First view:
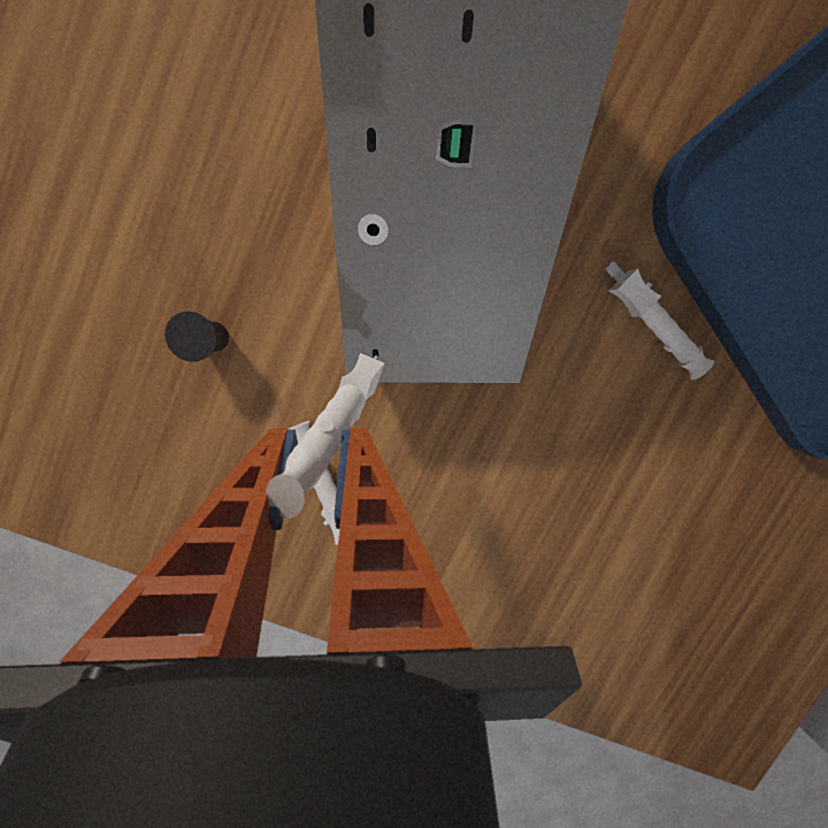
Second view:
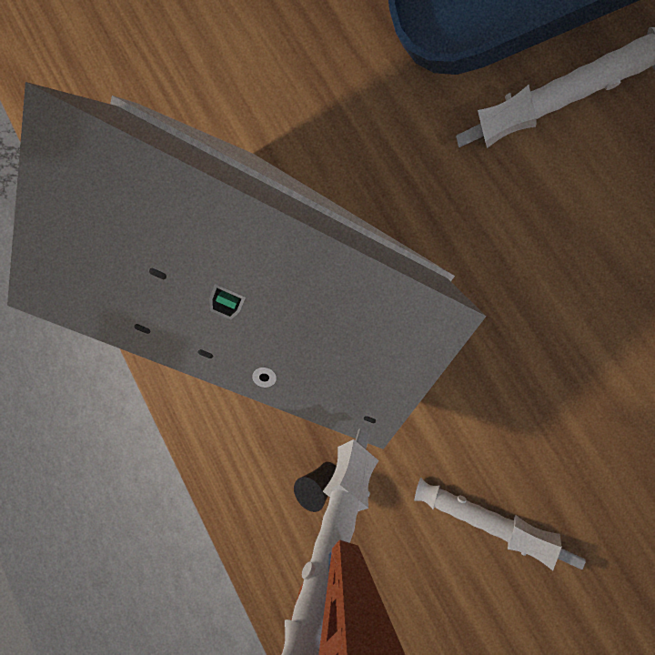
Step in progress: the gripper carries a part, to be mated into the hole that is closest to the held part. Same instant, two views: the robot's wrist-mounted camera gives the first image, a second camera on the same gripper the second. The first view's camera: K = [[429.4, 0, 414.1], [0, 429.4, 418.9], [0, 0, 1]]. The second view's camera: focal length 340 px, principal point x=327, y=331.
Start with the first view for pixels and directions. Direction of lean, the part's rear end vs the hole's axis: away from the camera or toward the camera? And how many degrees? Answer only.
Toward, 12°

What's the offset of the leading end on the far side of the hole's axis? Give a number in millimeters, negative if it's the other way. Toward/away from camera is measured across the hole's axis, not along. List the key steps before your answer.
The first view: leading end at x=375, y=361, hole at x=375, y=355
The second view: leading end at x=364, y=432, hole at x=370, y=419
Let g be the gap along the axis, d the offset away from the first view's camera, and s the offset to the right in the first view
s ≈ 0.0 mm
In the first view it looks 2.4 mm out along the axis: 0.6 g + 0.8 d = 2.4
In the second view it looks -2.9 mm across the axis (right is positive): 0.78 d + 0.63 s = -2.9
Solving: g = 9.0 mm, d = -3.7 mm
Final answer: -3.7

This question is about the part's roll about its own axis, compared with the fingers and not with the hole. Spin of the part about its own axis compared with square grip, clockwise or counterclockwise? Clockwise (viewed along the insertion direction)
Clockwise

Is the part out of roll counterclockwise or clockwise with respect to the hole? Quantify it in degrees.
Clockwise, 15°

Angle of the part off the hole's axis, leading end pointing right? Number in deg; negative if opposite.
15

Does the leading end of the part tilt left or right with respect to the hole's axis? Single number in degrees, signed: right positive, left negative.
15

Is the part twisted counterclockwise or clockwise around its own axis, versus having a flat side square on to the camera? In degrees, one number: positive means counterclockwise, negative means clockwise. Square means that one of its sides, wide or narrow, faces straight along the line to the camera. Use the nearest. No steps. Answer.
14
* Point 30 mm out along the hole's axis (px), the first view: x=373, y=411
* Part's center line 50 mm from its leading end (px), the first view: x=320, y=444
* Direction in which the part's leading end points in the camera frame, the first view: [0.20, -0.52, 0.83]
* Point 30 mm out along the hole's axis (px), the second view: x=380, y=483
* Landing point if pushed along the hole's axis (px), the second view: x=361, y=416
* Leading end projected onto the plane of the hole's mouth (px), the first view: x=375, y=346
